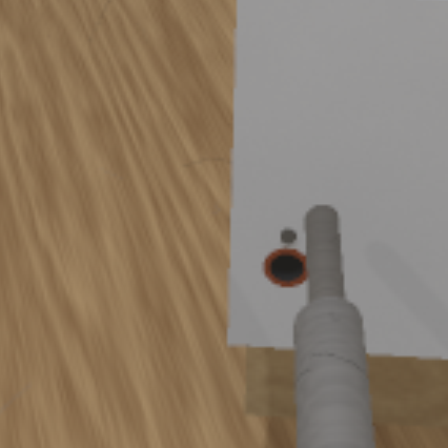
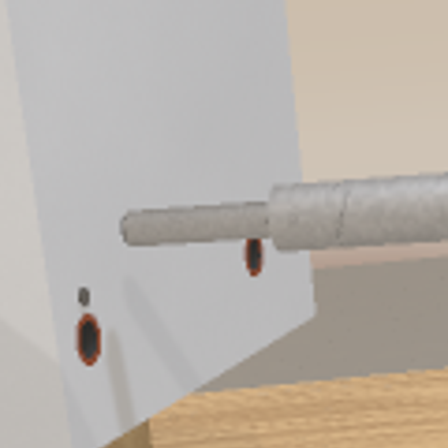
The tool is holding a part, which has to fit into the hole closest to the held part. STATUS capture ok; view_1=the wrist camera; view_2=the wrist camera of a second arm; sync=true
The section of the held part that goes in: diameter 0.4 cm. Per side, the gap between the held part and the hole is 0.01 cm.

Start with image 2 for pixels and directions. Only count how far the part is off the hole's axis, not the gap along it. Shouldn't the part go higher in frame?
No

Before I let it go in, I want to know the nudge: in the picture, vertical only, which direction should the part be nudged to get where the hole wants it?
Down

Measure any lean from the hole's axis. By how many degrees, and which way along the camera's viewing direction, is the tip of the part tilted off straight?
6° toward the camera

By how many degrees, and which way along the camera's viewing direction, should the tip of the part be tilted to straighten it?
6° away from the camera

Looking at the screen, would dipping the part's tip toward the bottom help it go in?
No

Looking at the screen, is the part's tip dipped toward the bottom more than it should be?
Yes

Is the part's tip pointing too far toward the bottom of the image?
Yes
